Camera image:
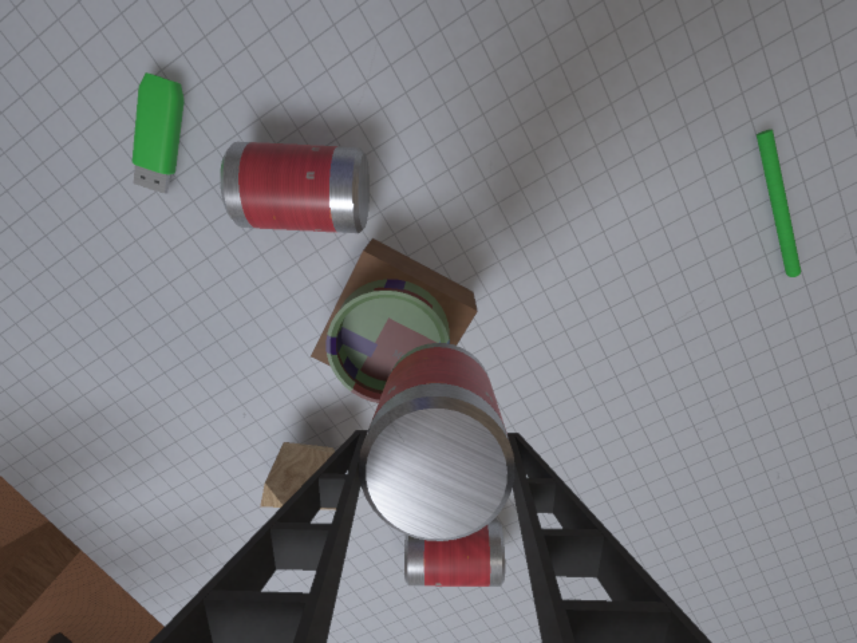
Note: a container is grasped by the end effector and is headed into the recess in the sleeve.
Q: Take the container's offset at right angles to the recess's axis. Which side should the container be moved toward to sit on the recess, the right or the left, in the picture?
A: left
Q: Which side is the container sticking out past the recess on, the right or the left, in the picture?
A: right
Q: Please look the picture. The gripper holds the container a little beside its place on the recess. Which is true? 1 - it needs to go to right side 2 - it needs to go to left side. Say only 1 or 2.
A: 2
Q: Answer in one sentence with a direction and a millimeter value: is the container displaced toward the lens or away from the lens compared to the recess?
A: It is displaced 4 mm toward the lens.
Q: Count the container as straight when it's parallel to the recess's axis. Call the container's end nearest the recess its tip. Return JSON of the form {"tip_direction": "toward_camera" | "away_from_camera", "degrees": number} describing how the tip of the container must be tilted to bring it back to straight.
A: {"tip_direction": "toward_camera", "degrees": 10}
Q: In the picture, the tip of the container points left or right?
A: right
